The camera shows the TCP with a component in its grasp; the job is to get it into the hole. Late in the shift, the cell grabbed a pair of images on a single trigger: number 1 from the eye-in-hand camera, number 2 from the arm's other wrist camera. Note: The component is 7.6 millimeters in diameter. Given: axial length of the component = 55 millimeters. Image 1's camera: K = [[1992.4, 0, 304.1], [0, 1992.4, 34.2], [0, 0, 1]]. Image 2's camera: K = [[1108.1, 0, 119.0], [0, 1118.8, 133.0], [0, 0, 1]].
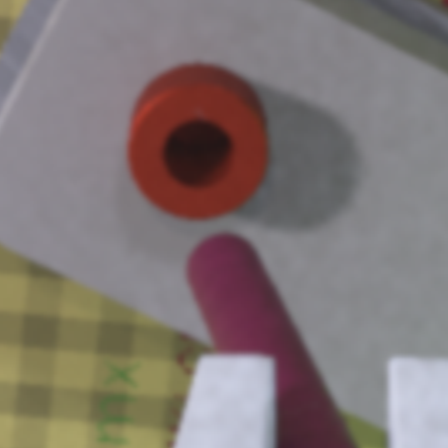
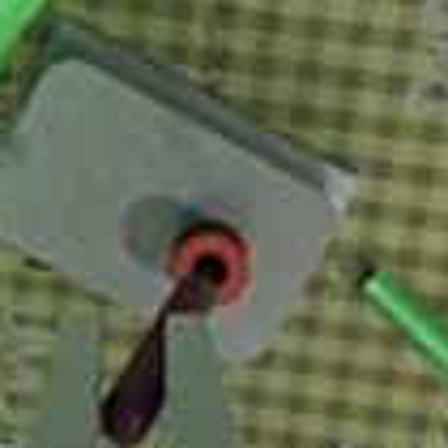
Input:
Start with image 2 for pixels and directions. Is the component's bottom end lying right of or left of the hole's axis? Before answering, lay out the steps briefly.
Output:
Tip at (196, 291), hole at (209, 271)
Gap along the axis ≈ 23.4 mm
Pushed straight in, it lands at (198, 250)
Its miss has a component of 11.7 px left
Scale that way ≈ 5.02 px/mm
Offset = 11.7 / 5.02 = 2.3 mm
Answer: left

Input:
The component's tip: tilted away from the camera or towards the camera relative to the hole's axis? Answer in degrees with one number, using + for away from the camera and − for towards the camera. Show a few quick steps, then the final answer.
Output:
Tip at (196, 291)
50 mm back along its center line: (131, 406)
If it were straight, that would be at (191, 422)
The difference has a component of 10.1 px towards the camera
At about 6.88 px/mm, that's 10.1 / 6.88 = 1.5 mm
Its back end leans asin(1.5 / 50) = 2° that way, so its tip points away from the camera
Answer: 2

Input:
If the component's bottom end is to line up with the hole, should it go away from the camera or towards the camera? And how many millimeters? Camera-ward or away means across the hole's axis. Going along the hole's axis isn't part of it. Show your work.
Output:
Image 2: tip at (196, 291), hole at (209, 271)
Image 1: tip at (221, 265), hole at (198, 153)
Let g be the gap along the axis, d the offset away from image 2's camera, and s the offset to the right in image 2
s ≈ -2.3 mm
In image 2 it looks 3.6 mm out along the axis: 0.33 g + 0.94 d + 0.01 s = 3.6
In image 1 it looks 11.0 mm out along the axis: 0.29 g - 0.96 d + 0.01 s = 11.0
Solving: g = 23.5 mm, d = -4.4 mm
Answer: 4.4 mm away

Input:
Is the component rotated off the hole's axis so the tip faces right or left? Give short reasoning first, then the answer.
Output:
Tip at (196, 291)
50 mm back along its center line: (131, 406)
If it were straight, that would be at (191, 422)
The difference has a component of 60.3 px left
At about 7.39 px/mm, that's 60.3 / 7.39 = 8.2 mm
Its back end leans asin(8.2 / 50) = 9° that way, so its tip points right
Answer: right
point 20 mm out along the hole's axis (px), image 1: (198, 212)
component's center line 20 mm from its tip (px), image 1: (260, 347)
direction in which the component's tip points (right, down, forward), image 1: [-0.21, -0.26, 0.94]
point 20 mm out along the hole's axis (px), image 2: (209, 308)
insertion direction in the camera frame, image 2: [0.08, -0.21, 0.97]
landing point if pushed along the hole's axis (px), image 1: (219, 191)

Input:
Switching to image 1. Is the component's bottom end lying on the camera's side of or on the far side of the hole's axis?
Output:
far side

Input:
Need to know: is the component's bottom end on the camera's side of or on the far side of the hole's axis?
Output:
far side
